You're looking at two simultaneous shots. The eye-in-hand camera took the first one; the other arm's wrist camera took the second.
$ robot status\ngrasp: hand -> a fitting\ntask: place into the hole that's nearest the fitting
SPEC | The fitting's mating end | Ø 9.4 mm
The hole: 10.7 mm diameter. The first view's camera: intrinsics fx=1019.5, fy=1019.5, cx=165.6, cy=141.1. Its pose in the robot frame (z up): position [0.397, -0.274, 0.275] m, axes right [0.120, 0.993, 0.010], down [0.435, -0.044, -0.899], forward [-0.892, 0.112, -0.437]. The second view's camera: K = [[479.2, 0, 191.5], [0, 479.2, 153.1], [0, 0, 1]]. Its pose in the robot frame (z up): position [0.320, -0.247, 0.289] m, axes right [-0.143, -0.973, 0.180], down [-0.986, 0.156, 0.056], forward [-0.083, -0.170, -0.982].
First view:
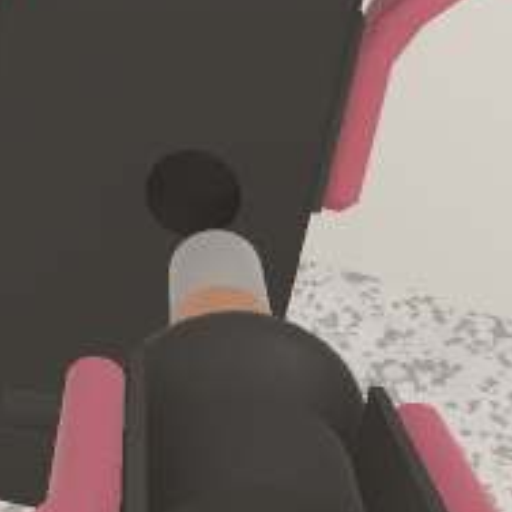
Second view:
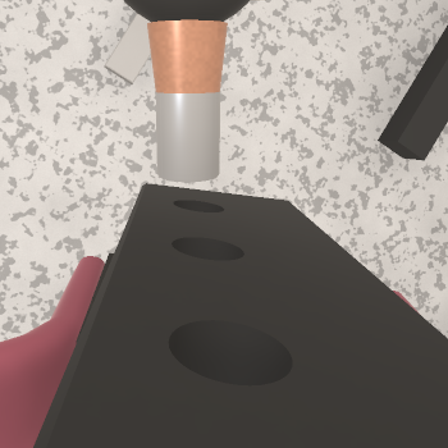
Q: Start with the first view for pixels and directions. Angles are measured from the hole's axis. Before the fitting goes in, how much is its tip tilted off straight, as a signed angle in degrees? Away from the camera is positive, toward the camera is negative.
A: +4.7°
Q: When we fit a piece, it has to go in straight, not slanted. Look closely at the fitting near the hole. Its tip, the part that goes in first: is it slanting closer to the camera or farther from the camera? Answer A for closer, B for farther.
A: B
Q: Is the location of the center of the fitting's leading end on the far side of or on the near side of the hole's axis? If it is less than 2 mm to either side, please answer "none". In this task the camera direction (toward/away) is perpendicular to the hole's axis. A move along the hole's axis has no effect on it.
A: far side
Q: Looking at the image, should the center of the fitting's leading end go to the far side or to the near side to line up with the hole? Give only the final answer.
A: near side
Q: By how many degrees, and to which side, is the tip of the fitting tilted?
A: 7.7° to the left
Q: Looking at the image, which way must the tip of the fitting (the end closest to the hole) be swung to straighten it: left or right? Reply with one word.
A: right
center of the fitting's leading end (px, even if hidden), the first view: (215, 270)
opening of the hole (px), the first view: (192, 194)
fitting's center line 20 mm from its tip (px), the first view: (226, 377)
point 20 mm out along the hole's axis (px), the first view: (166, 286)
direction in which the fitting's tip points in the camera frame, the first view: [0.00, -0.33, 0.95]
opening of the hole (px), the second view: (207, 248)
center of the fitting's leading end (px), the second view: (188, 175)
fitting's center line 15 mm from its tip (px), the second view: (187, 73)
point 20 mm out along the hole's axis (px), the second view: (226, 111)
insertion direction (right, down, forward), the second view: [-0.13, 0.99, 0.10]
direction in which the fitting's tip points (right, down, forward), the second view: [0.01, 0.98, 0.18]
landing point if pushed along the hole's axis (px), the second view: (180, 239)
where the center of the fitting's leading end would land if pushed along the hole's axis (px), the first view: (223, 226)
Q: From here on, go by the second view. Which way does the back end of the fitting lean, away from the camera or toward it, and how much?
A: Toward the camera, 5.0 degrees.
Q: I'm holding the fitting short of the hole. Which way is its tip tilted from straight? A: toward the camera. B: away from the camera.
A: B
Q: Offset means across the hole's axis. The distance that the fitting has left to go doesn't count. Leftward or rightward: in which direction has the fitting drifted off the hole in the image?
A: Leftward
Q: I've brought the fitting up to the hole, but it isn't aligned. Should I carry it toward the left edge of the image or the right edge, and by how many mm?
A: The right edge, 4.3 mm
